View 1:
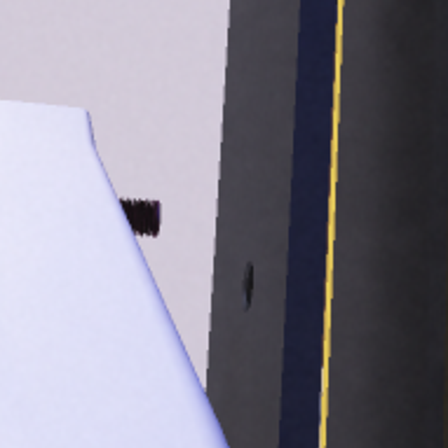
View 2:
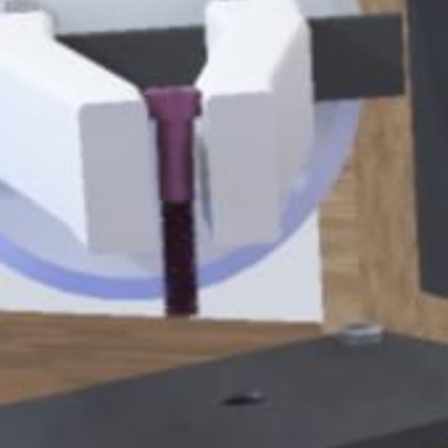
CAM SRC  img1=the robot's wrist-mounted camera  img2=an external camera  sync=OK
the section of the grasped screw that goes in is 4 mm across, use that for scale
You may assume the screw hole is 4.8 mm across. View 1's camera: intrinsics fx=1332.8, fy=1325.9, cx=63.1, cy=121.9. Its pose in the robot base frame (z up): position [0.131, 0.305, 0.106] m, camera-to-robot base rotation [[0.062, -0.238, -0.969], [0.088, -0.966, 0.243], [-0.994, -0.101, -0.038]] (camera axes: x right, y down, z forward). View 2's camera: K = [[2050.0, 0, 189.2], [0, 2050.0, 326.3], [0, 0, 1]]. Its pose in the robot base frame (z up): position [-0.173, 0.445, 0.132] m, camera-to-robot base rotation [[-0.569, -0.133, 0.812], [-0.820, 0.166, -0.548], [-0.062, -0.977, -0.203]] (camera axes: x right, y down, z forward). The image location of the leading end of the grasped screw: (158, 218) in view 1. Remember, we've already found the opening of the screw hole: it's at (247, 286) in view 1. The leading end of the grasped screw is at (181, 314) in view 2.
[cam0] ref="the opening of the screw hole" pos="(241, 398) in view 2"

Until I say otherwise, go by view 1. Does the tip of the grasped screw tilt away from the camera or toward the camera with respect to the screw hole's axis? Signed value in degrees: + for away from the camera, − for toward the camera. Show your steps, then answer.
If it were straight, the grasped screw would be seen about 83° from end-on
It's seen about 82° from end-on
Its rear end leans 83 - 82 = 1° toward the camera, so its tip points away from the camera
=> 1
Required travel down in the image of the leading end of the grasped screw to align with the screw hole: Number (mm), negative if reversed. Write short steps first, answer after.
Tip at (158, 218), screw hole at (247, 286)
Gap along the axis ≈ 9.8 mm
Pushed straight in, it lands at (254, 228)
Its miss has a component of 58.6 px up in the image
Scale that way ≈ 9.89 px/mm
Offset = 58.6 / 9.89 = 5.9 mm
=> 5.9
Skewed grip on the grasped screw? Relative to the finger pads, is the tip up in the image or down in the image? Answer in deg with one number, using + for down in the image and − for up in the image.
-1
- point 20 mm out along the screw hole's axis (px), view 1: (51, 267)
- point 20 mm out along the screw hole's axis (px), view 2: (230, 210)
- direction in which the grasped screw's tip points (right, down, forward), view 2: [0.04, 0.99, 0.17]
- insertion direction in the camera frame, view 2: [0.06, 0.98, 0.20]
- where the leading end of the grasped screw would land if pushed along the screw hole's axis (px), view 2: (187, 406)
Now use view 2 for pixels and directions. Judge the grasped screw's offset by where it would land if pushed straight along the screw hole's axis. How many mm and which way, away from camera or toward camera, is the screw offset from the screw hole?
1.8 mm toward the camera.
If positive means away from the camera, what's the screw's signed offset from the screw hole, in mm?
-1.8 mm
